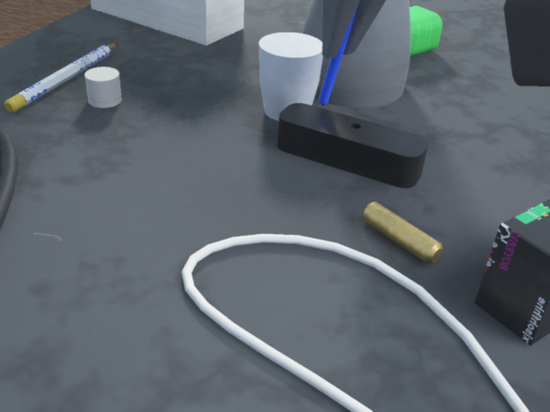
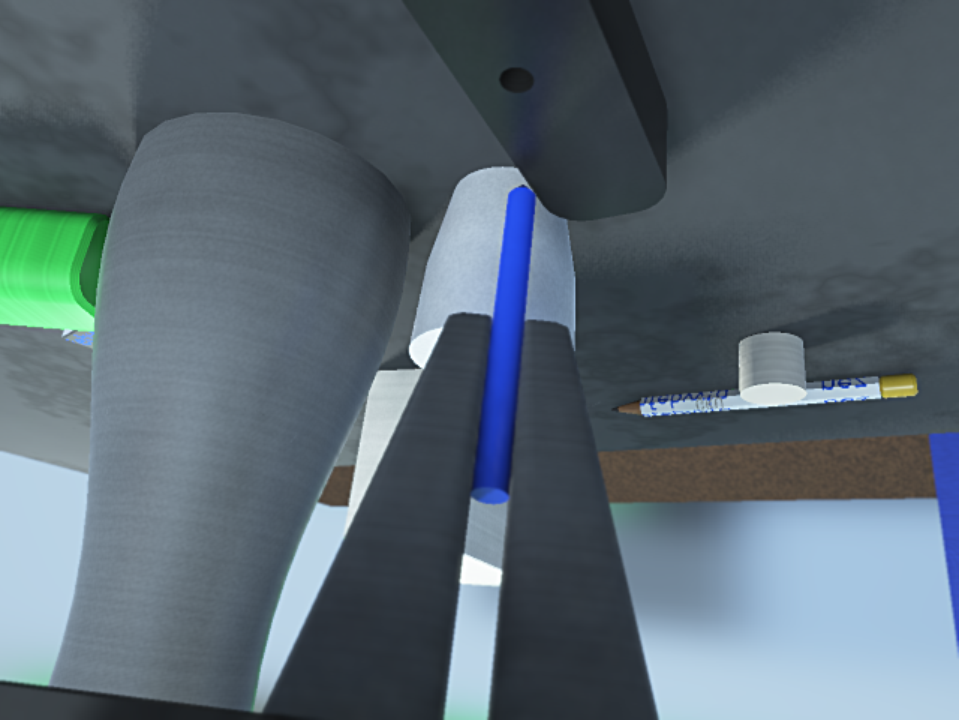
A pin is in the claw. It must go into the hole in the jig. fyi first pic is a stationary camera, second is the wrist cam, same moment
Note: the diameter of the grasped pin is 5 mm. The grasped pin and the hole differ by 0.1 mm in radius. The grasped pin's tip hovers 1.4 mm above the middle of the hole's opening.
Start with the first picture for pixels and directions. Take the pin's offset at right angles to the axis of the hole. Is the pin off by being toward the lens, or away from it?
Away from the lens, 15.9 mm.

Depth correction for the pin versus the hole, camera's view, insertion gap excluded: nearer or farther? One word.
nearer

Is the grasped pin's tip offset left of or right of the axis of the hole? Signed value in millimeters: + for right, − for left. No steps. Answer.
-18.4

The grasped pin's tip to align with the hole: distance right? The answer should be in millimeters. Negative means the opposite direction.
18.4

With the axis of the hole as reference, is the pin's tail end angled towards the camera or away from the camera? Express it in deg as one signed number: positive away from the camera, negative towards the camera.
-9.6

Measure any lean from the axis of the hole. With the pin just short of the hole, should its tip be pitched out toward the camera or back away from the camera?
Out toward the camera
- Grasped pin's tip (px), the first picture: [321, 105]
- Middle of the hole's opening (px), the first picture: [355, 126]
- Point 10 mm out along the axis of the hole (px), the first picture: [358, 108]
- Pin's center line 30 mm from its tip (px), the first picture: [336, 57]
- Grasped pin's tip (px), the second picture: [523, 186]
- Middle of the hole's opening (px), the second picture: [516, 80]
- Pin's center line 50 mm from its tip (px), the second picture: [497, 426]
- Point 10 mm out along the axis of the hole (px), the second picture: [510, 134]
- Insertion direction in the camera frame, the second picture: [0.11, -0.92, 0.38]
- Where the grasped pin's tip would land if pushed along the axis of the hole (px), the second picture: [523, 180]
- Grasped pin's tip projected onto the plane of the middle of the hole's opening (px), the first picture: [321, 107]
